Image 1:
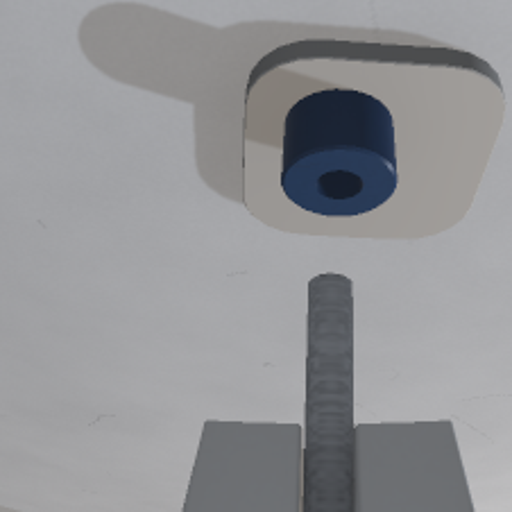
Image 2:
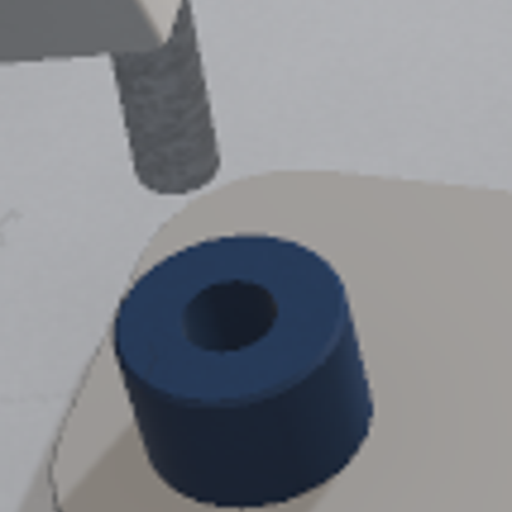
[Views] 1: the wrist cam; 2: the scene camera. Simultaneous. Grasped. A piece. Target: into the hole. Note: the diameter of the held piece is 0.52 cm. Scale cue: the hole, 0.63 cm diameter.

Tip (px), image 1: (330, 282)
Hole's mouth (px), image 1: (339, 185)
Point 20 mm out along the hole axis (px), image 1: (339, 320)
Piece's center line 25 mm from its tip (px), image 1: (328, 487)
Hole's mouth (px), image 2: (228, 316)
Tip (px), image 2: (178, 167)
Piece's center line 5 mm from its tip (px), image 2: (166, 111)
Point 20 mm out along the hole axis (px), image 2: (166, 96)
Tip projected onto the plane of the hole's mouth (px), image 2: (223, 328)
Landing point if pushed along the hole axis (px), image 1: (330, 184)
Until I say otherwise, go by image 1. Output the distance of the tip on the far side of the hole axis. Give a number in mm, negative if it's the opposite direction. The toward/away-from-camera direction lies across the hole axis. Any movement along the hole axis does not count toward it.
0
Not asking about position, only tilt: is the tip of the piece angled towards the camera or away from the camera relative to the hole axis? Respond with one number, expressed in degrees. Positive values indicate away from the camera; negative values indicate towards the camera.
-4
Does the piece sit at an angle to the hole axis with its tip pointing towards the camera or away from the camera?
Towards
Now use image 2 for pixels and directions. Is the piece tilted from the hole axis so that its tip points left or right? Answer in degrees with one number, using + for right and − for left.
-3
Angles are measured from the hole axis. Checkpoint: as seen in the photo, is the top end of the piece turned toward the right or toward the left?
right
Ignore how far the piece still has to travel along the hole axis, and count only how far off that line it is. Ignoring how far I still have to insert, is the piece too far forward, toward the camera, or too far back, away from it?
It's too far forward.
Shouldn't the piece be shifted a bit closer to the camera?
No
